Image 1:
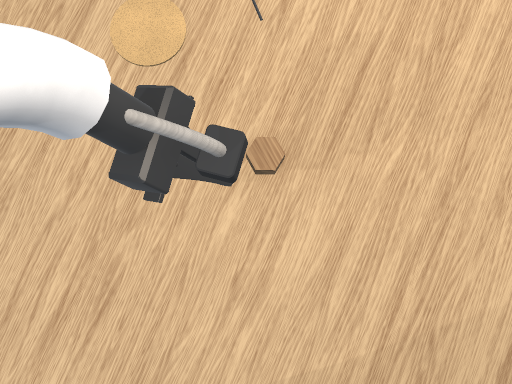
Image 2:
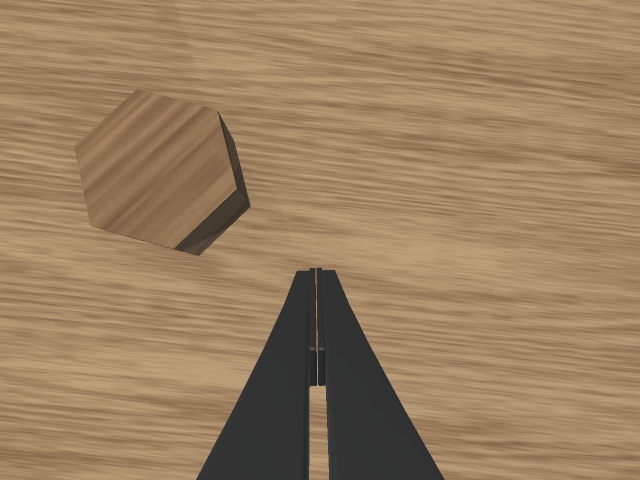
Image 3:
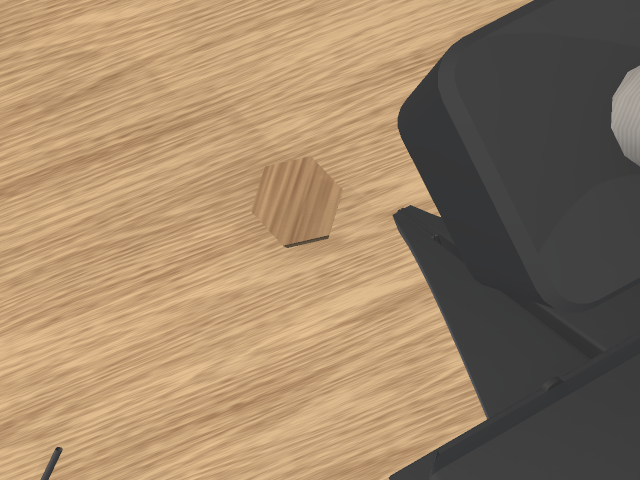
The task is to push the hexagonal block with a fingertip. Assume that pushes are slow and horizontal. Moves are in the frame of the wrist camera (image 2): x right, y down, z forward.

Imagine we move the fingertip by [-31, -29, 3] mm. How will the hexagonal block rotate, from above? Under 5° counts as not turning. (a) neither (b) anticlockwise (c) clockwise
b
